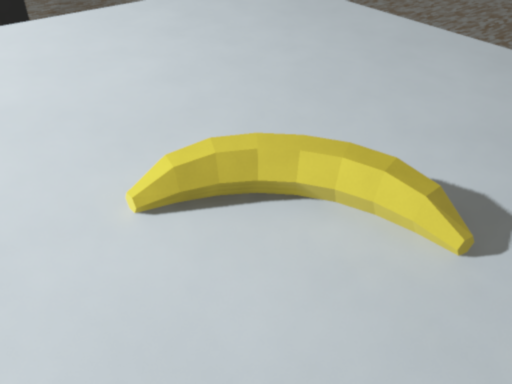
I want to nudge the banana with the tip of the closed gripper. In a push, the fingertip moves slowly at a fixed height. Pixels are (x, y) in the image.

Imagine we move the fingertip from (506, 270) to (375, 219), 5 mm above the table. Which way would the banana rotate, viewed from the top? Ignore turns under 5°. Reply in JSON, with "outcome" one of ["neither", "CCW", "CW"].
{"outcome": "neither"}
